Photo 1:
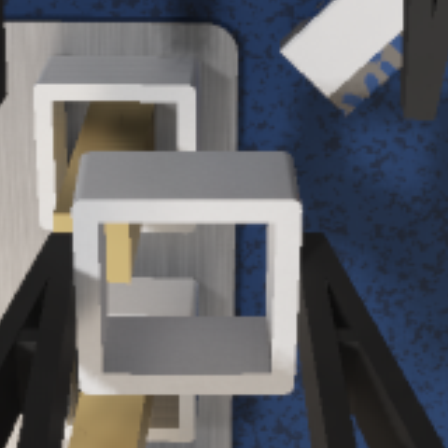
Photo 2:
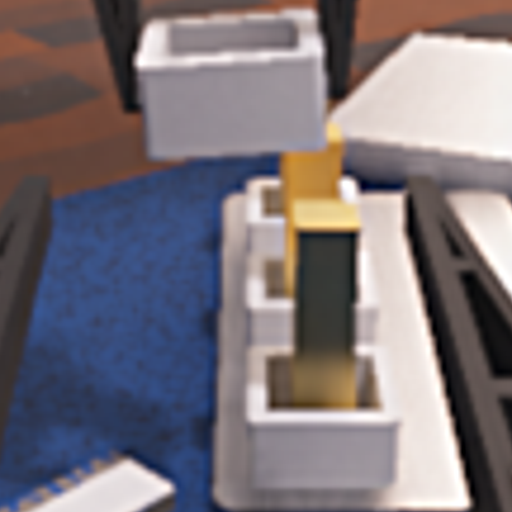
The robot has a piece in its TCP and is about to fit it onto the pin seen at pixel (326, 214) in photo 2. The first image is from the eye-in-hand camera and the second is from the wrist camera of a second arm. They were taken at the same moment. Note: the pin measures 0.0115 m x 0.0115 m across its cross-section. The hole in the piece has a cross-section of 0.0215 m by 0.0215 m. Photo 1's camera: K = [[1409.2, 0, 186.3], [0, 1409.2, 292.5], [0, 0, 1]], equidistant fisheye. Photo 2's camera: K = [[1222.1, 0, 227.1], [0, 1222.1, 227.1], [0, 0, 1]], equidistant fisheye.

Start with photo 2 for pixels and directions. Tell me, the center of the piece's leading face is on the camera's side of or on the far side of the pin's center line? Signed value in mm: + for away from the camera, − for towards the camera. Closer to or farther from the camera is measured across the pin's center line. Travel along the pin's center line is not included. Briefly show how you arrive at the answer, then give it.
Photo 2: leading end at (237, 126), pin at (326, 214)
Photo 1: leading end at (186, 246), pin at (91, 248)
Let g be the gap along the axis, d the offset away from photo 2's camera, and s the offset to the right in photo 2
s ≈ -15.2 mm
In photo 2 it looks 14.0 mm out along the axis: 0.92 g + 0.39 d + 0.02 s = 14.0
In photo 1 it looks -3.6 mm out along the axis: 0.46 g + 0.86 d + 0.2 s = -3.6
Solving: g = 20.5 mm, d = -11.6 mm
Answer: -11.6

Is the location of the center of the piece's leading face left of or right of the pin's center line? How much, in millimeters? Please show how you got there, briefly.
Leading end at (237, 126), pin at (326, 214)
Gap along the axis ≈ 20.4 mm
Pushed straight on, it lands at (238, 241)
Its miss has a component of 87.9 px left
Scale that way ≈ 5.8 px/mm
Offset = 87.9 / 5.8 = 15.2 mm
Answer: Left, 15.2 mm

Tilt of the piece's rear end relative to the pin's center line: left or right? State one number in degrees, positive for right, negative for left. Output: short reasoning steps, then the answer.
Leading end at (237, 126)
10 mm back along its center line: (232, 67)
If it were straight, that would be at (236, 67)
The difference has a component of 3.7 px left
At about 6.28 px/mm, that's 3.7 / 6.28 = 0.6 mm
Its rear end leans asin(0.6 / 10) = 3° that way, so its leading end points right
Answer: -3

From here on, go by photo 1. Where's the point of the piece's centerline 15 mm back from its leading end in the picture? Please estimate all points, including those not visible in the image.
(186, 300)

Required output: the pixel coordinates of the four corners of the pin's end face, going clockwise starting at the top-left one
(52, 213), (129, 215), (130, 283), (55, 281)

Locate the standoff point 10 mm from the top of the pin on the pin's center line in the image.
(83, 279)

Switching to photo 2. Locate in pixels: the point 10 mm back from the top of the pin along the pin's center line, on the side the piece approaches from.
(327, 161)

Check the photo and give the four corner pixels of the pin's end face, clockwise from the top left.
(293, 202), (356, 201), (361, 227), (295, 227)

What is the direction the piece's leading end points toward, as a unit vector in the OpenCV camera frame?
[0.07, 0.91, 0.40]

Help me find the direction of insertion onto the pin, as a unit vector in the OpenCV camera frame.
[0.01, 0.91, 0.40]

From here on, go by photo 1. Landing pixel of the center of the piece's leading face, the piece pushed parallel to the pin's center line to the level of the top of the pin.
(194, 183)

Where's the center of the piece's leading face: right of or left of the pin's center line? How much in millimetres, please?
Right, 13.1 mm

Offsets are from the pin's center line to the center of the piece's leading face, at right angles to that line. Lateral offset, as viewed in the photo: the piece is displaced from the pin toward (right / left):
Right
